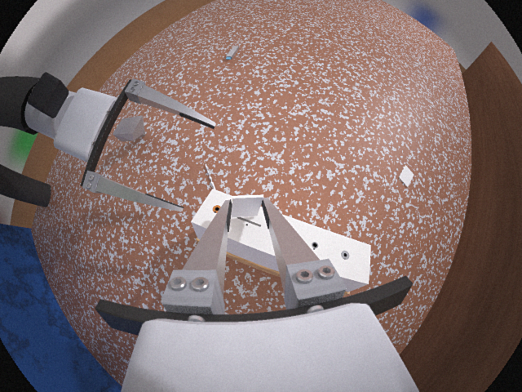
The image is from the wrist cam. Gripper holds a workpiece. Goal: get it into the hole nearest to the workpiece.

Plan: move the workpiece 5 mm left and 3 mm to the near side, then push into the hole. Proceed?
No. That move goes the wrong way. Swing the workpiece's rear end 4° left and 4° to the far side, pivoting on its leading end. Twist it 30° clockwise, as seen from its rear end. Move the workpiece 5 mm right and 3 mm to the near side. Then guide it straight in.
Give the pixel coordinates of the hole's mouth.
[248, 221]
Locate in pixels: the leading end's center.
[244, 215]
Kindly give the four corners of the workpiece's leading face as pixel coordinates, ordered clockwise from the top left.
[230, 215], [256, 214], [257, 216], [231, 217]
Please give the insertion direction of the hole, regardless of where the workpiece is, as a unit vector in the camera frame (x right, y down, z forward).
[-0.12, 0.61, 0.78]
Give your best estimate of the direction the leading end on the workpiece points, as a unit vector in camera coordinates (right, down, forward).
[-0.18, 0.55, 0.81]
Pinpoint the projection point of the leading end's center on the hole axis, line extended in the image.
[248, 219]
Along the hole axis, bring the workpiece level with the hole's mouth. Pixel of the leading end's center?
[243, 217]
